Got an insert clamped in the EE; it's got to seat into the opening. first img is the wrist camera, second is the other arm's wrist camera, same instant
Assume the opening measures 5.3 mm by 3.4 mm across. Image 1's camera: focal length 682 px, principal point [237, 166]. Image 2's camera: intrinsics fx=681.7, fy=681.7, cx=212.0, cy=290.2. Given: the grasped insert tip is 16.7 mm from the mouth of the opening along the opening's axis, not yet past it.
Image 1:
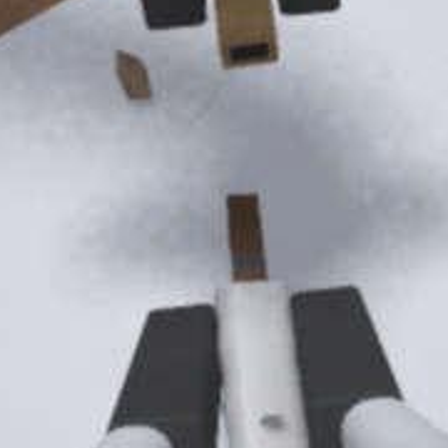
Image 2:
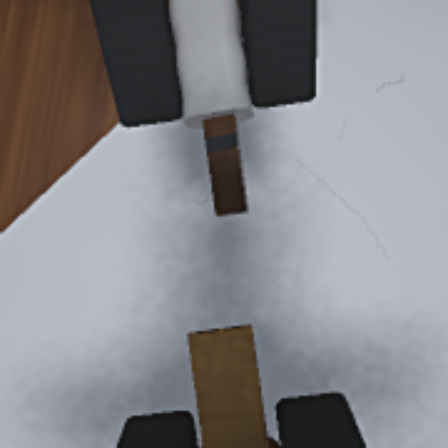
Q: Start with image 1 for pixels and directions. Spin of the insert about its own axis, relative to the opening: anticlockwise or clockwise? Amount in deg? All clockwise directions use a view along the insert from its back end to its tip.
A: Hard to tell from this view: somewhere between 26.0 degrees clockwise and 3.0 degrees anticlockwise. I'd look again from closer, or from another side.
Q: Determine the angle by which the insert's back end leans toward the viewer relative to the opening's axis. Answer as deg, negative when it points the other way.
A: 0.0
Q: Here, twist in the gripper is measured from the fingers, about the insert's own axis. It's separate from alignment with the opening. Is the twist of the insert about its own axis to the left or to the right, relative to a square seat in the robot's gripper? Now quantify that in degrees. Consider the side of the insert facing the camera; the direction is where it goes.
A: Can't tell exactly from this view: somewhere between 10.0 degrees left and 19.0 degrees right. I'd look again from closer, or from another side.
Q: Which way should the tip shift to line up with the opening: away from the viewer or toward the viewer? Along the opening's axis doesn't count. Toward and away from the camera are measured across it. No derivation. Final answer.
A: Toward
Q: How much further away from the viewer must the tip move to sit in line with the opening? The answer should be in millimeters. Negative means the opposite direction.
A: -14.0
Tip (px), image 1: [241, 198]
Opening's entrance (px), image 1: [249, 52]
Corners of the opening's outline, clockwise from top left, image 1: [230, 47], [266, 42], [268, 56], [232, 61]
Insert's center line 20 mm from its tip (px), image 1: [254, 326]
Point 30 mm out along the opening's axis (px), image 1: [273, 242]
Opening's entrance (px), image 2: [219, 329]
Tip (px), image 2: [232, 214]
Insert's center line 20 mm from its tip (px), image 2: [214, 86]
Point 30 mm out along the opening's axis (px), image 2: [189, 108]
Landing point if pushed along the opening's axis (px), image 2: [247, 320]
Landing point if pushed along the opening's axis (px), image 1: [231, 107]
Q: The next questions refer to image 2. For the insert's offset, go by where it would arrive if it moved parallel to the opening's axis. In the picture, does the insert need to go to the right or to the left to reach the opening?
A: It needs to go to the left.
